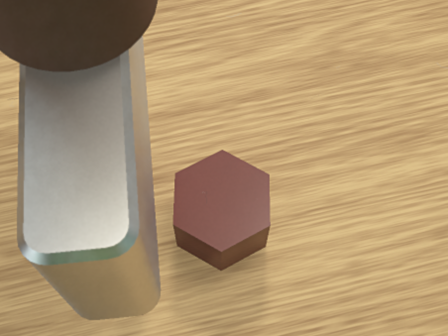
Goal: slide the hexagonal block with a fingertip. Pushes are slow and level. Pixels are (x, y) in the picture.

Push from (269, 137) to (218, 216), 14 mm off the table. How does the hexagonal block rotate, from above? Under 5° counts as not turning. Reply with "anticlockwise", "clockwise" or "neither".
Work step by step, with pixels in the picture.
In the picture, it goes mostly down.
The center of mass is at (221, 211).
The push's line passes through the center of mass.
Pushing down, through the center of mass, slides it with almost no turn.
Answer: neither
